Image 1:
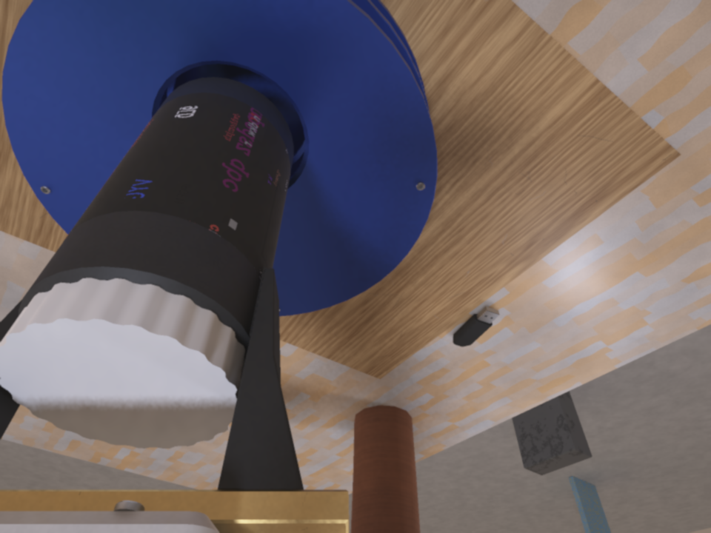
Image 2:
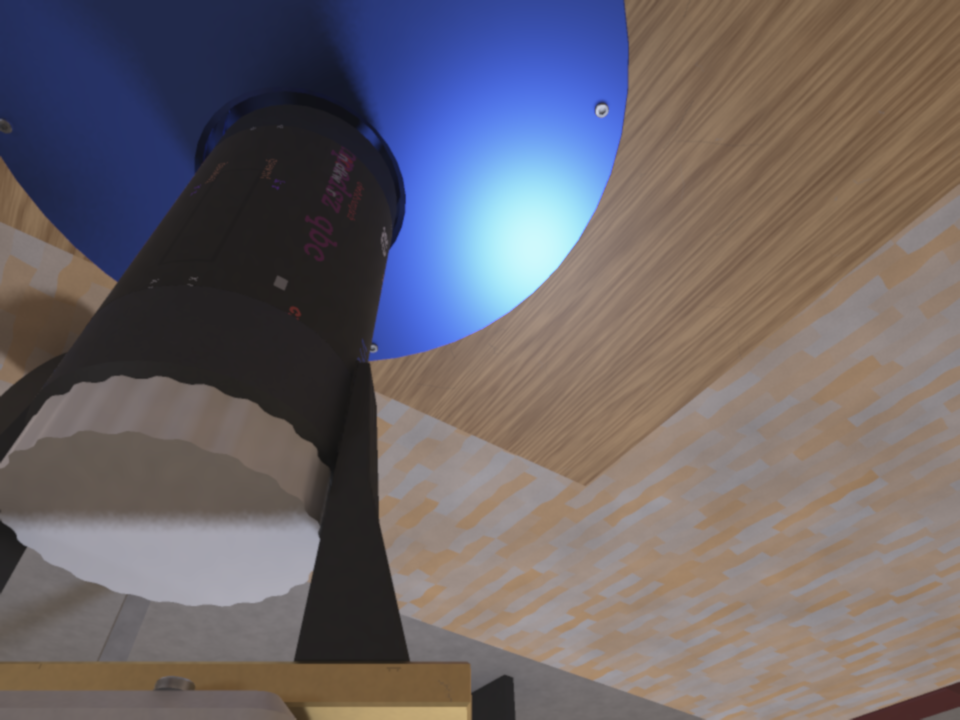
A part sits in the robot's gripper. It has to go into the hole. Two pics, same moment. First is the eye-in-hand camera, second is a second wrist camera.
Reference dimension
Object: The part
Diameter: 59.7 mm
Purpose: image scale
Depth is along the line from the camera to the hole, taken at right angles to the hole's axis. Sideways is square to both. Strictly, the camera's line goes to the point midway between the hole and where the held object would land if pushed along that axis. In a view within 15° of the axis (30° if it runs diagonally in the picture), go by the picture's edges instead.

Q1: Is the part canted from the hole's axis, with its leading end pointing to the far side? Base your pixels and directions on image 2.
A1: No
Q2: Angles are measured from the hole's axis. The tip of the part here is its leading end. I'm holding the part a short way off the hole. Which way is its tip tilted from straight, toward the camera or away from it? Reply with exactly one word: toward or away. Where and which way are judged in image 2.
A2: toward
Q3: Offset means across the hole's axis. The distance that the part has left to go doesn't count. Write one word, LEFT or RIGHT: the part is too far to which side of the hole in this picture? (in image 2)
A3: RIGHT
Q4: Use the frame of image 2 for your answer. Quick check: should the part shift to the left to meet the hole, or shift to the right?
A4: It should shift to the left.
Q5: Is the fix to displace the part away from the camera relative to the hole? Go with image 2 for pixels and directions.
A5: Yes
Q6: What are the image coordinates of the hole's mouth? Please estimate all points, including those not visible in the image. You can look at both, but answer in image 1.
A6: (231, 139)
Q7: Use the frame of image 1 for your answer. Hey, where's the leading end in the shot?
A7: (227, 143)
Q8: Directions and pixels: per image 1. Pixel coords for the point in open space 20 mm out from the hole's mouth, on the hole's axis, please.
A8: (222, 164)
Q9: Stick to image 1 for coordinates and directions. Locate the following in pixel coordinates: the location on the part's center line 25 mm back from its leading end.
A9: (215, 172)
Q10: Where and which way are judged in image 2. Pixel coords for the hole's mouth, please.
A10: (302, 194)
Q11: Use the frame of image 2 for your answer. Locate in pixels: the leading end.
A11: (307, 193)
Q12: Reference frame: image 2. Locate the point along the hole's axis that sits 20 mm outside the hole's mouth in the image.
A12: (289, 223)
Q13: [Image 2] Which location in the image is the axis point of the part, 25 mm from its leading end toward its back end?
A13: (290, 233)
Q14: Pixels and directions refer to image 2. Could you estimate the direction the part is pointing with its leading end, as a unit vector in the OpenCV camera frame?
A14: [0.00, -0.68, 0.73]
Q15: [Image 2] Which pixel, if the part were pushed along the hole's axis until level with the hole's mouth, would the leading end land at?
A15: (307, 192)
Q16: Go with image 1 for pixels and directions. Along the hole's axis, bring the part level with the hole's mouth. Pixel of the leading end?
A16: (227, 141)
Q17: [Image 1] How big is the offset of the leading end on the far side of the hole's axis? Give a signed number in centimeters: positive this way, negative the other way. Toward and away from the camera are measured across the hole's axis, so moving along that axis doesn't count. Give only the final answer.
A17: +0.2
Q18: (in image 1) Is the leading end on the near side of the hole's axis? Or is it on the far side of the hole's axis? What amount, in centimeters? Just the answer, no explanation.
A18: 0.2 cm to the far side
